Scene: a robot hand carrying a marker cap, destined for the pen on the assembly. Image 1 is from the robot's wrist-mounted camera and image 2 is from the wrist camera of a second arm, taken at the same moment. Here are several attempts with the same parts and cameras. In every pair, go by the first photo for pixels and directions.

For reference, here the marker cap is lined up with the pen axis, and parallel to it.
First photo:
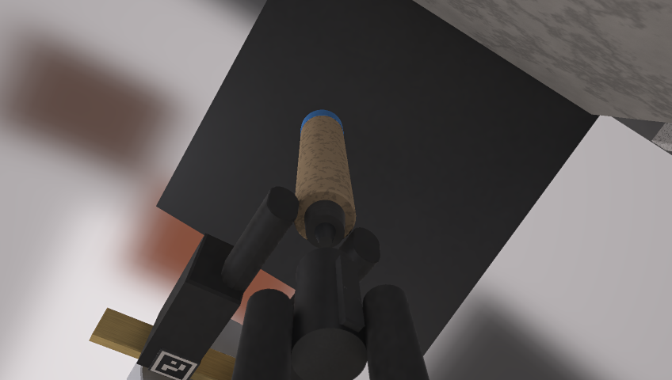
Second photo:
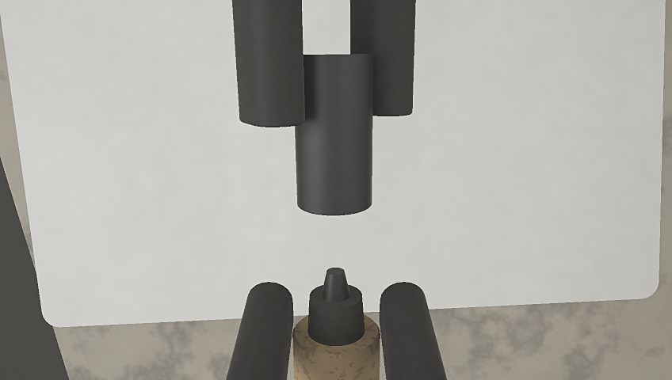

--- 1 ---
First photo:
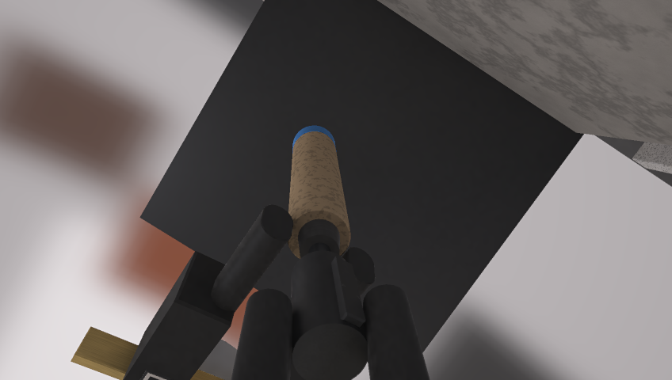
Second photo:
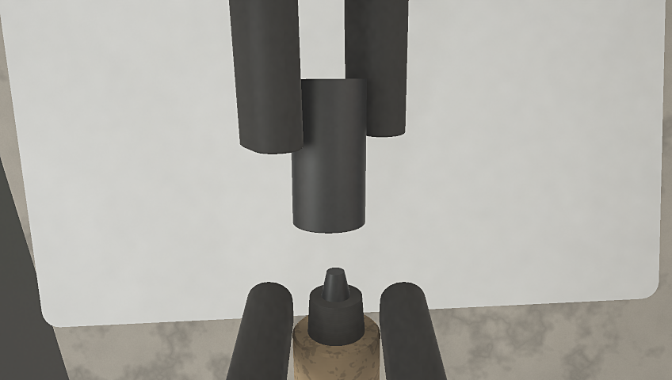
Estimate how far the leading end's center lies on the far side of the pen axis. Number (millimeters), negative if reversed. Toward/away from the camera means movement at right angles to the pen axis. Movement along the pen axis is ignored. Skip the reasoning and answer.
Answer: -2.7

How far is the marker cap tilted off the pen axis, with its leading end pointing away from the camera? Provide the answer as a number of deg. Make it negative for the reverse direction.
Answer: 2.2
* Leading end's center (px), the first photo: x=321, y=276
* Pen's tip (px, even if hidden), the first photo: x=320, y=262
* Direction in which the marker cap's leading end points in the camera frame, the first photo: [-0.09, -0.36, 0.93]

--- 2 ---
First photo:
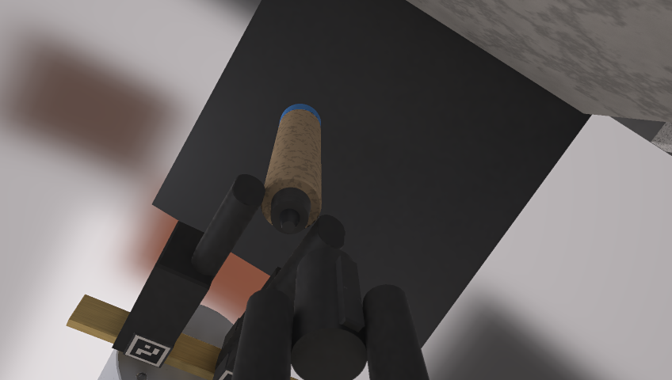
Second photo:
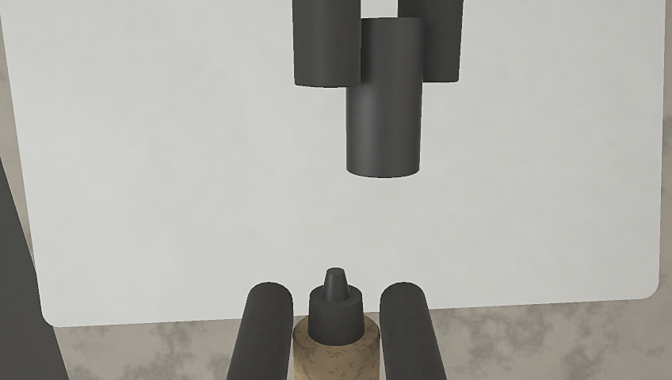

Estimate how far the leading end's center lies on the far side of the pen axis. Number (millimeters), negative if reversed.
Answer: 1.1

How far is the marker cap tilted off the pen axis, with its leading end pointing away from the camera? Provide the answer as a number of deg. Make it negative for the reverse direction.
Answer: 0.0
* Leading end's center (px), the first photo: x=326, y=272
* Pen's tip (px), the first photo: x=288, y=227
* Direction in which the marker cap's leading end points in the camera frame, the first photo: [-0.03, -0.42, 0.91]

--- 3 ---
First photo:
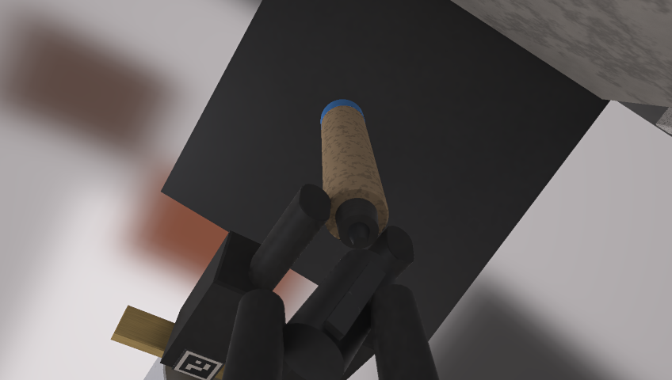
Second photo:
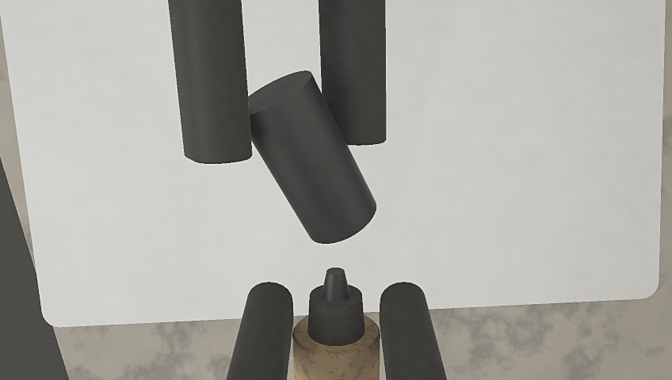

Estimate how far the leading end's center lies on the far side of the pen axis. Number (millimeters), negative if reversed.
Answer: 2.1

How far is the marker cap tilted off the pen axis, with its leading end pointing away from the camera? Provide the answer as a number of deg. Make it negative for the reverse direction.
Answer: 5.1
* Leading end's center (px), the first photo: x=367, y=274
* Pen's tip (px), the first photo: x=360, y=242
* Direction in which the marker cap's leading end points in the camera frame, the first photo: [0.44, -0.40, 0.80]

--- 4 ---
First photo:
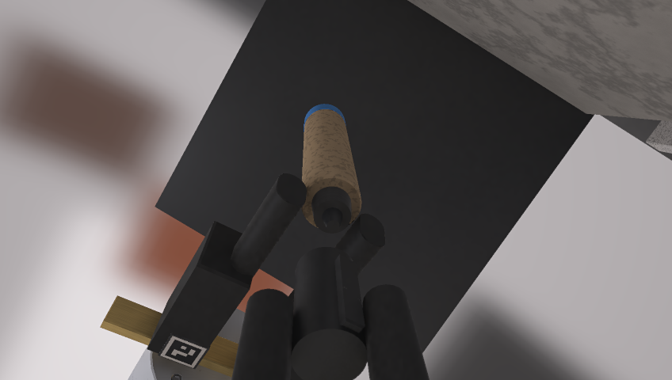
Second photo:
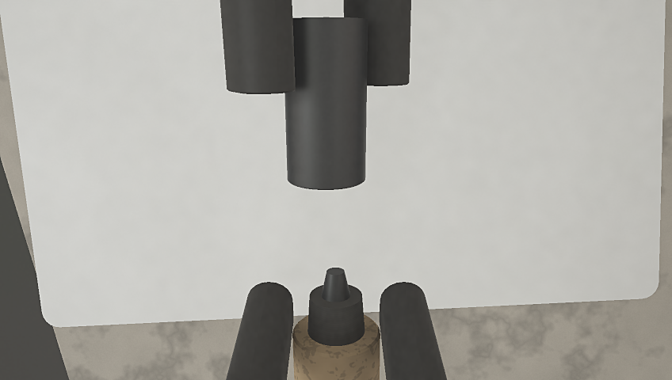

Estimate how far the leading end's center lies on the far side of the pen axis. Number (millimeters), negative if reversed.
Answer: 1.8

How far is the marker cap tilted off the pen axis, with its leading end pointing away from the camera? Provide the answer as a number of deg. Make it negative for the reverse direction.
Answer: -1.0
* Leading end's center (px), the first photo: x=325, y=271
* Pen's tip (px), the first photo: x=333, y=225
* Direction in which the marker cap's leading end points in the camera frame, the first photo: [-0.05, -0.43, 0.90]
